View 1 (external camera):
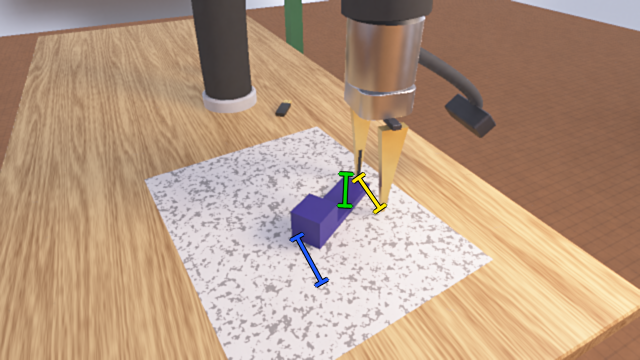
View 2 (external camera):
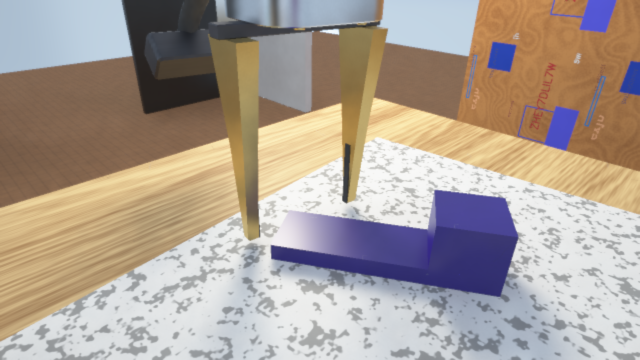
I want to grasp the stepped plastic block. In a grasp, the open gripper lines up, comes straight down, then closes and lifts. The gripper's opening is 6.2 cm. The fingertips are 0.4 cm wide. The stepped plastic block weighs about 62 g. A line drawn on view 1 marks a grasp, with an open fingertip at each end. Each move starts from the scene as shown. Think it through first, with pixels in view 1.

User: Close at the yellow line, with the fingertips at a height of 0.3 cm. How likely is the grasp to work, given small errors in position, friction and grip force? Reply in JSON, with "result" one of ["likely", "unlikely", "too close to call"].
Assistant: Open fingertips: (358, 177) and (379, 208)
Way in: clear.
The fingers overlap it by 0.6 cm from their tips.
They meet a corner or a slope.
That's too steep for friction to hold.
Answer: {"result": "unlikely"}

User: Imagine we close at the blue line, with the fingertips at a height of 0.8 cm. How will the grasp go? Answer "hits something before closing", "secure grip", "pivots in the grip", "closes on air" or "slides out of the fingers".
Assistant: Open fingertips: (297, 237) and (321, 282)
Way in: a finger hits the stepped plastic block at (296, 214).
Answer: hits something before closing
